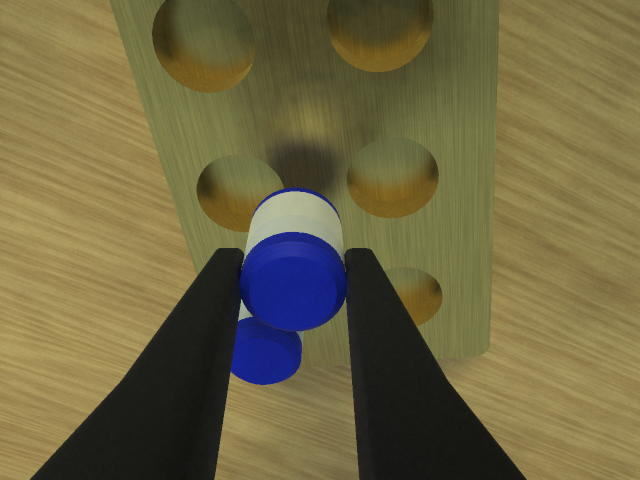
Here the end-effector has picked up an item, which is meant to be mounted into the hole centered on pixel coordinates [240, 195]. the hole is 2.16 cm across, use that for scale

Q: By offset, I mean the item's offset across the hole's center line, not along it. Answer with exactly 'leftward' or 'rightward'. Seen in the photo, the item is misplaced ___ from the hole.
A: rightward

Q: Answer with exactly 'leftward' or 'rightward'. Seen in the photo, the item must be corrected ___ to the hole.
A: leftward

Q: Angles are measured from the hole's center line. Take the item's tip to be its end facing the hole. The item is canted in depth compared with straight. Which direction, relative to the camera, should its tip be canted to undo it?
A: Toward the camera

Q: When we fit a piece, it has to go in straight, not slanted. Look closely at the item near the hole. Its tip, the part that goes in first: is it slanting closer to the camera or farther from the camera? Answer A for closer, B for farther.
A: B

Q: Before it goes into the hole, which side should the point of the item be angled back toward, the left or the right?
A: It should be angled back toward the right.
